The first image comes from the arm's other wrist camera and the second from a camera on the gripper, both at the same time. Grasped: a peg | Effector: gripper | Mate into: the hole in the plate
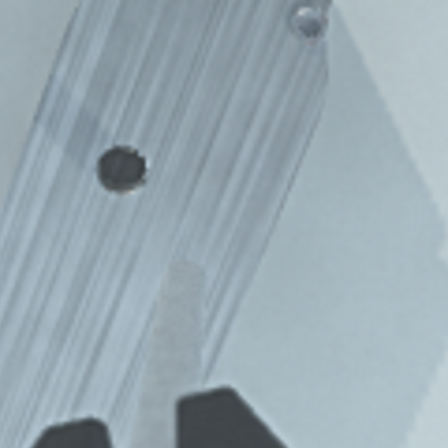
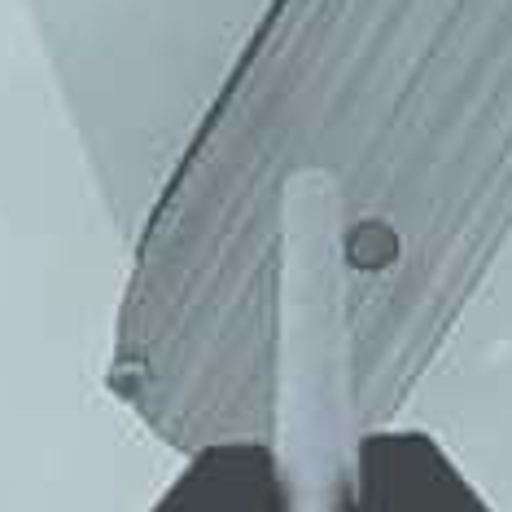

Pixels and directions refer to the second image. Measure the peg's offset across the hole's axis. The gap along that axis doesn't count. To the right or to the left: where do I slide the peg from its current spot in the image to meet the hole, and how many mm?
To the right, 5.6 mm
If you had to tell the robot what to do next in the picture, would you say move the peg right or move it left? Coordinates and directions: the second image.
I'd say move it right.
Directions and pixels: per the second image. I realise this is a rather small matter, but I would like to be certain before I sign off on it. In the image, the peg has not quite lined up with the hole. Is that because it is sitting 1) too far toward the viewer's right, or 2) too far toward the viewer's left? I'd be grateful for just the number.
2
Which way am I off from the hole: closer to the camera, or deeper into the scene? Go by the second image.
Closer to the camera.
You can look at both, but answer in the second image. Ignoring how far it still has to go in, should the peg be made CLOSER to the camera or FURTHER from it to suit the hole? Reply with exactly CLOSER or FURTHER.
FURTHER
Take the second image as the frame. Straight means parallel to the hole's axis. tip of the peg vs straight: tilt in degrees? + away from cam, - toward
-5°
